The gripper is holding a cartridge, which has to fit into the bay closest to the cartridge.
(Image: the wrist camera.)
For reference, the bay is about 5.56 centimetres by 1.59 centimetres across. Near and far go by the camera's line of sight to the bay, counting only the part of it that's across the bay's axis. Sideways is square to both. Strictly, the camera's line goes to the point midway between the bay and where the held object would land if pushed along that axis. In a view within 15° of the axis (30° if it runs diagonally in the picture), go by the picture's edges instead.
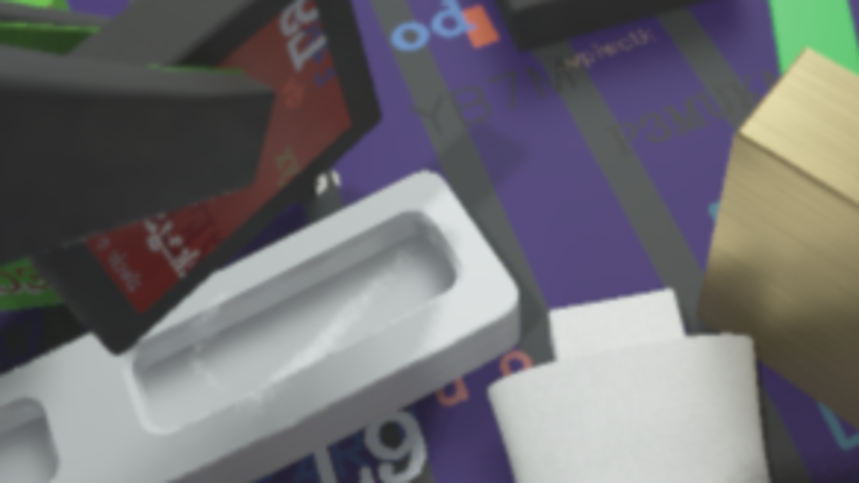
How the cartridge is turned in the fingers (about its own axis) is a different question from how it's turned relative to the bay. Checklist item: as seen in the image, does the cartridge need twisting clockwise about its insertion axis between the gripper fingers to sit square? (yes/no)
No
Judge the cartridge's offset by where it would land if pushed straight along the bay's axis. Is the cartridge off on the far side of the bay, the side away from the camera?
Yes
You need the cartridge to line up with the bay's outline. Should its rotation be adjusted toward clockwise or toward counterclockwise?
It should be adjusted toward clockwise.
